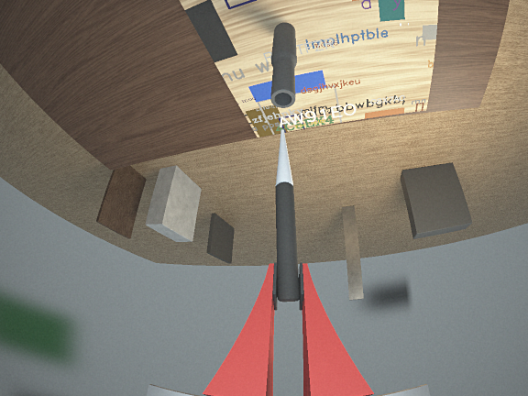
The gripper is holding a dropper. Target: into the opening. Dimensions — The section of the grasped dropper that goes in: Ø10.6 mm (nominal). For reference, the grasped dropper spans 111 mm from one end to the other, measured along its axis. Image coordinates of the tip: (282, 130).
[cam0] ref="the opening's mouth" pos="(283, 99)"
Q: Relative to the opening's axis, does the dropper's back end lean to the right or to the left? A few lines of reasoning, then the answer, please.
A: Tip at (282, 130)
50 mm back along its center line: (284, 194)
If it were straight, that would be at (281, 194)
The difference has a component of 3.3 px to the right
At about 1.71 px/mm, that's 3.3 / 1.71 = 1.9 mm
Its back end leans asin(1.9 / 50) = 2° that way, so its tip points to the left
Answer: Right
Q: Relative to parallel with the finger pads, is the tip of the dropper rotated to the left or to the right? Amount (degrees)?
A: Left, 2°
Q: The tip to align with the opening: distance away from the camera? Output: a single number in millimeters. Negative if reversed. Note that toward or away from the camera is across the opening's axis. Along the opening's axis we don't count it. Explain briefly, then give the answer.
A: Tip at (282, 130), opening at (283, 99)
Gap along the axis ≈ 32.5 mm
Pushed straight in, it lands at (283, 100)
Its miss has a component of 0.8 px further from the camera
Scale that way ≈ 0.96 px/mm
Offset = 0.8 / 0.96 = 0.8 mm
Answer: -0.8
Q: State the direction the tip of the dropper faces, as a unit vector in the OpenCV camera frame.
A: [-0.04, -0.84, 0.54]
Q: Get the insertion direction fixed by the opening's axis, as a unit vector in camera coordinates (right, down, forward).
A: [0.00, -0.84, 0.54]
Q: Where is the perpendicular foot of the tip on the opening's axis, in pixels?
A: (282, 129)
